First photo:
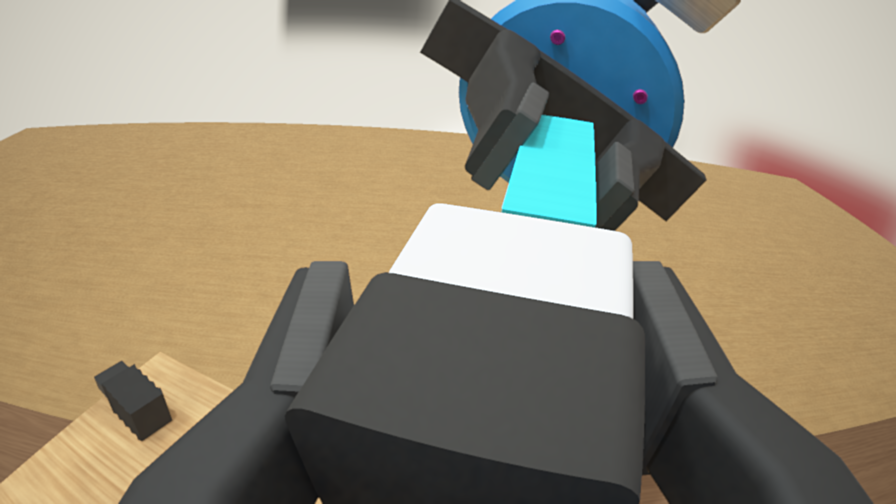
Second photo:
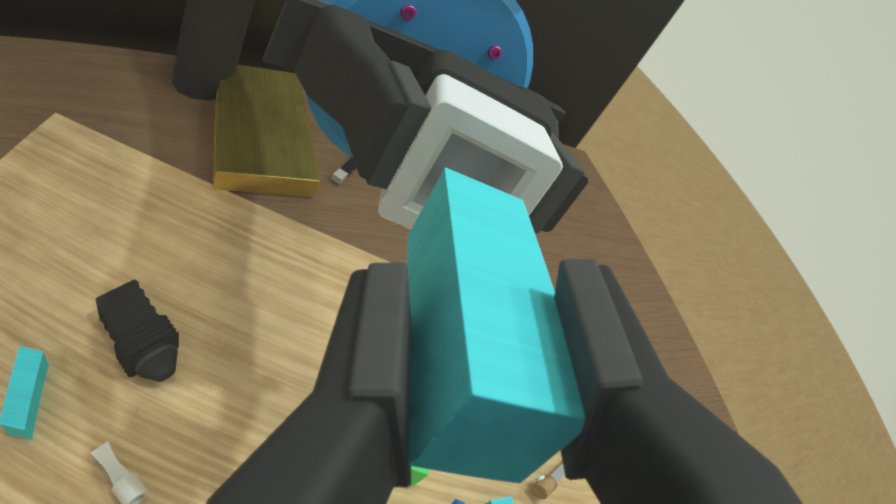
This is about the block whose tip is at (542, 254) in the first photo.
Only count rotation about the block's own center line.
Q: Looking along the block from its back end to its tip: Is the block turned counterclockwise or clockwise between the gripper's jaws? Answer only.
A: Clockwise
